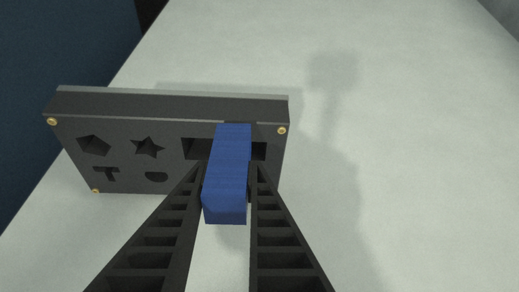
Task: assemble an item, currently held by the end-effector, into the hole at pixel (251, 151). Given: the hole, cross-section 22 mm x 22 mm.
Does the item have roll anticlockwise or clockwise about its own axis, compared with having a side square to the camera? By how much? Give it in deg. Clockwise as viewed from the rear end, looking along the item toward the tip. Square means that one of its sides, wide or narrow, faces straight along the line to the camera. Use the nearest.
anticlockwise, 9 degrees
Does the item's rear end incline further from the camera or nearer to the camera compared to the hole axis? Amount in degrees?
nearer, 9 degrees
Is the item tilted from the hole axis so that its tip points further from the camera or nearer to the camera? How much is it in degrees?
further, 9 degrees
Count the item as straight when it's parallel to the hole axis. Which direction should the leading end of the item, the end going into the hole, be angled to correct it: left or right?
left
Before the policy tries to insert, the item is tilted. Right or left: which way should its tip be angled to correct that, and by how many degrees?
Left, 2 degrees
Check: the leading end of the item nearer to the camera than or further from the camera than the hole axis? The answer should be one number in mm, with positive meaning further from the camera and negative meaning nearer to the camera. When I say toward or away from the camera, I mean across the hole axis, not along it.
-29
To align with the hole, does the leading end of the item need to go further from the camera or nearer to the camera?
further
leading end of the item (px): (234, 136)
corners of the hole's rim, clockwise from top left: (237, 141), (267, 142), (265, 161), (237, 160)
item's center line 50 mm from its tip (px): (226, 193)
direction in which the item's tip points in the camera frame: [0.03, -0.63, 0.78]
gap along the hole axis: 13 mm
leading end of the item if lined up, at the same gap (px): (251, 165)
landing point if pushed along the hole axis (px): (235, 122)
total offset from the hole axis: 32 mm
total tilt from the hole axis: 9 degrees
